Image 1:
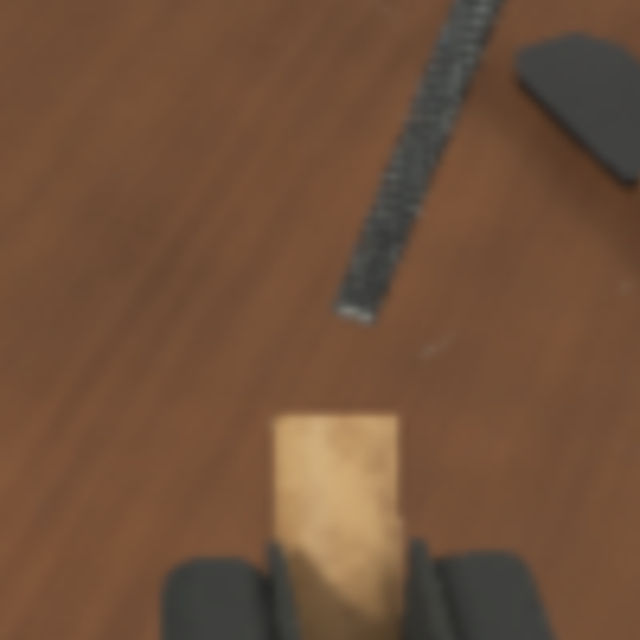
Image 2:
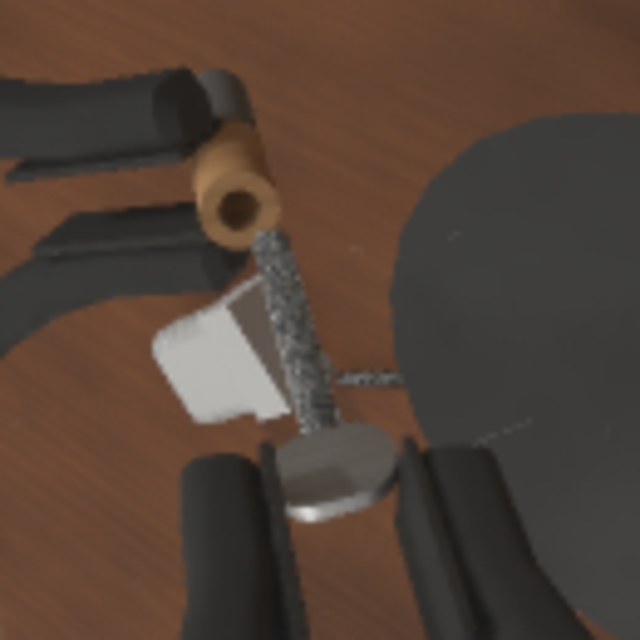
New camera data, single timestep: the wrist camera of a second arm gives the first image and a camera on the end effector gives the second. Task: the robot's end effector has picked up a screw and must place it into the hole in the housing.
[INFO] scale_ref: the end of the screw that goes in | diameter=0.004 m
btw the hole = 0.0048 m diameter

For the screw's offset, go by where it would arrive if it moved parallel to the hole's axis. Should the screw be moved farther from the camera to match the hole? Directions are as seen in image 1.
No
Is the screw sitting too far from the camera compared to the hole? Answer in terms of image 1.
Yes
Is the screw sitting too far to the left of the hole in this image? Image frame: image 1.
No
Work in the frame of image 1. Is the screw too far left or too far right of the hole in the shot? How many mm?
Right, 1 mm
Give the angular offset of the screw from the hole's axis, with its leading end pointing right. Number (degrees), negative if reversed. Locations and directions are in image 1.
-23
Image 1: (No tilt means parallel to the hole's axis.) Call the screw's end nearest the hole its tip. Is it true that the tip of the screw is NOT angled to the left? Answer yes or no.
no
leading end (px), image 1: (352, 318)
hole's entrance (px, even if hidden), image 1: (334, 417)
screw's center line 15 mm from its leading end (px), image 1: (428, 127)
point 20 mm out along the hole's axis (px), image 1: (329, 140)
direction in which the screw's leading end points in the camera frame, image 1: [-0.37, 0.93, 0.02]
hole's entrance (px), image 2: (239, 210)
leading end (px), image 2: (270, 240)
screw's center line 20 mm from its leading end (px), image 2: (307, 375)
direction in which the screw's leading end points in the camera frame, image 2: [-0.12, -0.75, 0.65]
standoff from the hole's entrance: 7 mm
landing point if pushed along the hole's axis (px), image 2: (264, 218)
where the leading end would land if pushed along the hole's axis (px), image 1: (353, 419)
